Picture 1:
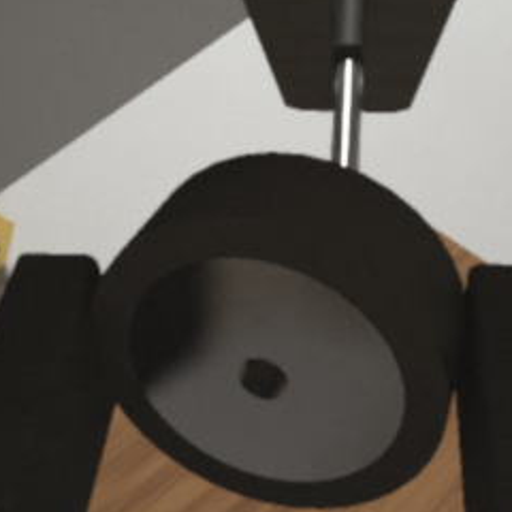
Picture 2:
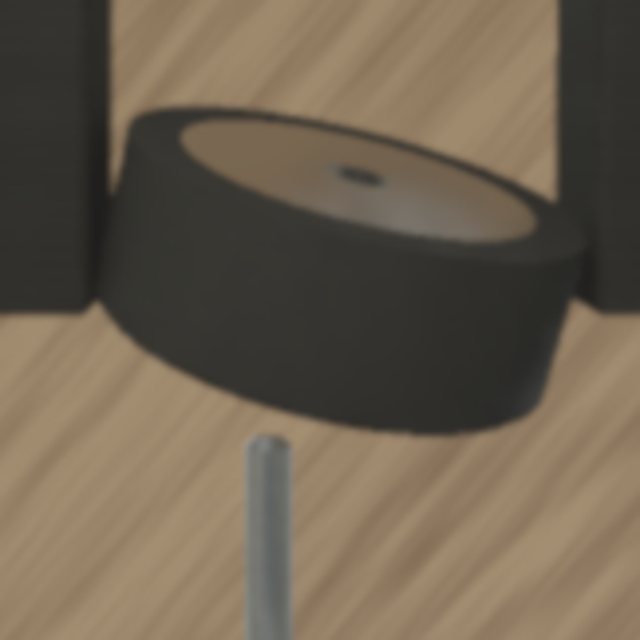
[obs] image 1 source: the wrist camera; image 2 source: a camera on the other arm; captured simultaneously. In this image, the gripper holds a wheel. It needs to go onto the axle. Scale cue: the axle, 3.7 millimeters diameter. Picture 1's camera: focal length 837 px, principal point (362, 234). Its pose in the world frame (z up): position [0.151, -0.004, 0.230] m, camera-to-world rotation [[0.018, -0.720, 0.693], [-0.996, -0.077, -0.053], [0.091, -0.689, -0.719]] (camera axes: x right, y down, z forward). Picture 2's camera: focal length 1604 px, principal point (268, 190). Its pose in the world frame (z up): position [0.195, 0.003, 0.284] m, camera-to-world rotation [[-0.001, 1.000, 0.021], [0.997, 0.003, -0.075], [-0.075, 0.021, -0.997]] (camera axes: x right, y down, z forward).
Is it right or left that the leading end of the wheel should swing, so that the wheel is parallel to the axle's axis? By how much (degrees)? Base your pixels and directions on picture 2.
right, 13°
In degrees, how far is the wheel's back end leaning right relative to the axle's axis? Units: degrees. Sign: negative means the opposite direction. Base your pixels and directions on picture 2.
13
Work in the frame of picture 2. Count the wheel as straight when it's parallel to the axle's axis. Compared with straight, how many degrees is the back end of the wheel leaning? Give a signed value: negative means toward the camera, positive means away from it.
-12°
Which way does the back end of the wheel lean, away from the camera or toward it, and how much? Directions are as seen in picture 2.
Toward the camera, 12 degrees.
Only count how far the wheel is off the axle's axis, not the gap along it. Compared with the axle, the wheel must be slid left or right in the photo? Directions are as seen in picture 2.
Left
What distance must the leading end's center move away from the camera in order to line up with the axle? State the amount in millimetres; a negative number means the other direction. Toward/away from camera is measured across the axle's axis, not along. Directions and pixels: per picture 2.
-3
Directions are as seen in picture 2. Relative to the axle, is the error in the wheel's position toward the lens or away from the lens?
Away from the lens
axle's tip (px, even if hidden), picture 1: (341, 233)
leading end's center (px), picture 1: (304, 297)
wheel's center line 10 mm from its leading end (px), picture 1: (274, 356)
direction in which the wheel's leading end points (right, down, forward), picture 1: [0.24, -0.52, 0.82]
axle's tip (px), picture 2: (268, 435)
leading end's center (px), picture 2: (317, 338)
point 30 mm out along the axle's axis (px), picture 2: (268, 40)
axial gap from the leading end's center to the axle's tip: 7 mm
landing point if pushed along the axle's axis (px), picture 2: (317, 428)
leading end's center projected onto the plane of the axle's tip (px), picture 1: (308, 250)
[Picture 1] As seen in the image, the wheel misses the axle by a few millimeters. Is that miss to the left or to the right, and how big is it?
To the left, 4 mm
